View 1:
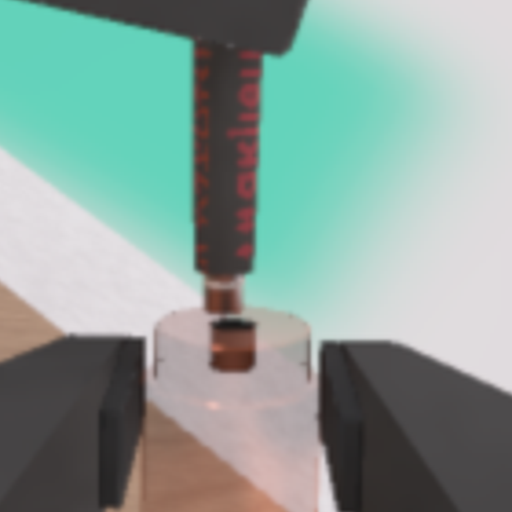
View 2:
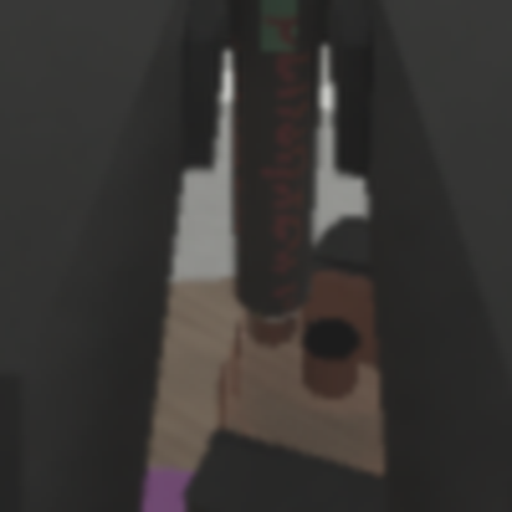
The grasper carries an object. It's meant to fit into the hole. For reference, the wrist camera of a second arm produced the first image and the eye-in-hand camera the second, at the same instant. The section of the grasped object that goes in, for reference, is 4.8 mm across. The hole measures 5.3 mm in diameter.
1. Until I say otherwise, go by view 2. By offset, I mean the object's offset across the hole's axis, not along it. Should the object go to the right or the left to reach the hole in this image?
The right

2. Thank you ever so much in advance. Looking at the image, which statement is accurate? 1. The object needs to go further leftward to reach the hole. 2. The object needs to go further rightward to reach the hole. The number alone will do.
2

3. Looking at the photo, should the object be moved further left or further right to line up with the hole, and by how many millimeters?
Further right, 5.7 mm
